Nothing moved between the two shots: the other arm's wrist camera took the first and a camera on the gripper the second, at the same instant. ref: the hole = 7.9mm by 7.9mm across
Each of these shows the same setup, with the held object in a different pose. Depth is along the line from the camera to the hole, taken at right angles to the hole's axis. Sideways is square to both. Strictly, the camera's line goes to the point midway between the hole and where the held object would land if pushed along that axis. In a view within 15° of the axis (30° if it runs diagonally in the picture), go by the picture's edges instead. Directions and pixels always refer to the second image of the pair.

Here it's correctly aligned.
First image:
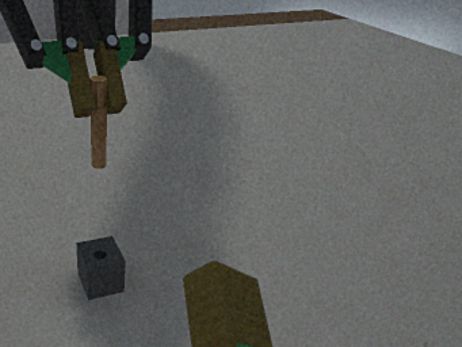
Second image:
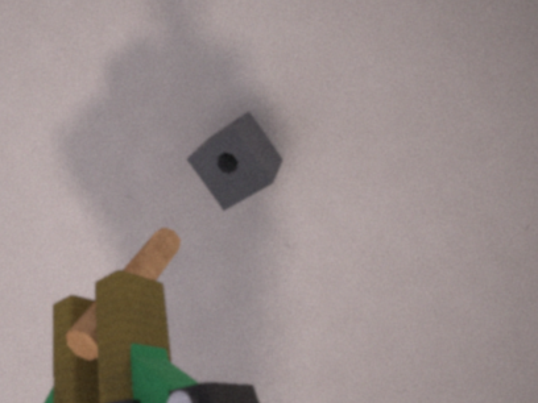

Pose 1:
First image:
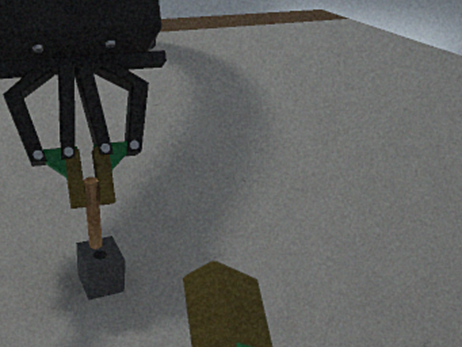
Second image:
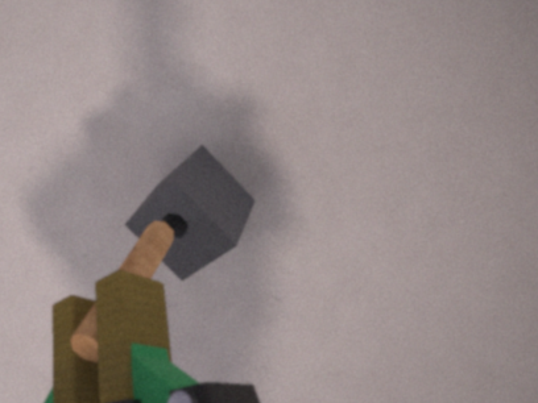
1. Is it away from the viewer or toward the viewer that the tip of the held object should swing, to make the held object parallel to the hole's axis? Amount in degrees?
toward, 2 degrees
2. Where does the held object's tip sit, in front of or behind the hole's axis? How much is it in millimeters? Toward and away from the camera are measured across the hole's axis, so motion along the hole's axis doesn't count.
in front, 3.8 mm
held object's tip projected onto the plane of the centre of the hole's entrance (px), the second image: (174, 212)
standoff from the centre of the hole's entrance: 10.6 mm
